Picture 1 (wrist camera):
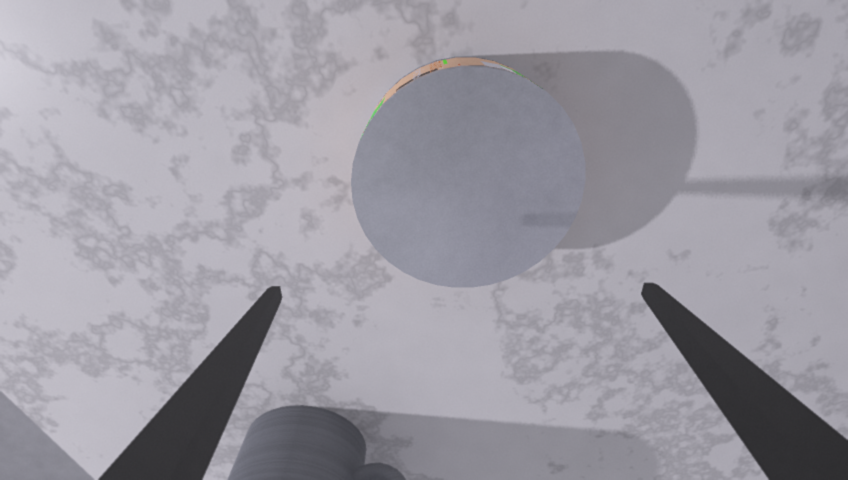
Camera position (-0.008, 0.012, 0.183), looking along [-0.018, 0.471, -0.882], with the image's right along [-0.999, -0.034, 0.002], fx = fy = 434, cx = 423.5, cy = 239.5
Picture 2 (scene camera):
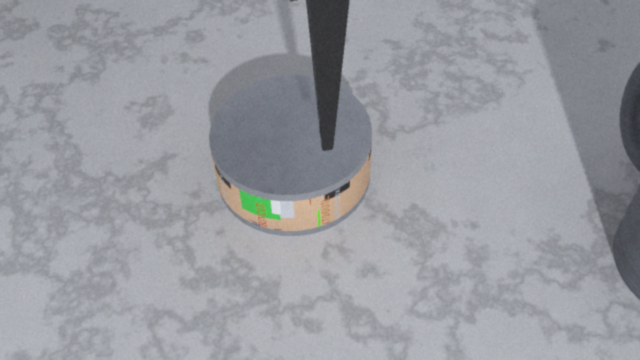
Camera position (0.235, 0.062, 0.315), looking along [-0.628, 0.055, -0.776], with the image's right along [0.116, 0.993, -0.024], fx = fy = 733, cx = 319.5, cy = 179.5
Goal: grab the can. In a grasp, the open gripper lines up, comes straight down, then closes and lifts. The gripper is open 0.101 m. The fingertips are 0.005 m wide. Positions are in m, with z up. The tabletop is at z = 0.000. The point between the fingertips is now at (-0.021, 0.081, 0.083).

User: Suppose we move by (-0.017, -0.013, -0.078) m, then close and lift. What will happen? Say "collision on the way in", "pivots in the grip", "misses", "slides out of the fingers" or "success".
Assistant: collision on the way in

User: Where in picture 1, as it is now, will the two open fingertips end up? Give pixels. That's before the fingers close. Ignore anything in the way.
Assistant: (370, 161) and (608, 158)

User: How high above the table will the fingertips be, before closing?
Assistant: 0.004 m

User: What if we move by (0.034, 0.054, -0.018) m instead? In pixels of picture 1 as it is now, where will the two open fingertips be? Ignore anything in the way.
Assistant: (222, 379) and (492, 377)

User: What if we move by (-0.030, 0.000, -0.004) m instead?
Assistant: (388, 287) and (738, 283)

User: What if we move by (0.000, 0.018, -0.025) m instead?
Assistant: (307, 292) and (597, 289)

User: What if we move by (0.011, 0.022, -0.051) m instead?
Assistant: (296, 263) and (544, 261)

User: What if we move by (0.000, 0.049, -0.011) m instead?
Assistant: (307, 386) and (590, 383)

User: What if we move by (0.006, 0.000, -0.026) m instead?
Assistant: (286, 246) and (590, 243)

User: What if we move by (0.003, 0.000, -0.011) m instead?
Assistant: (281, 270) and (615, 267)
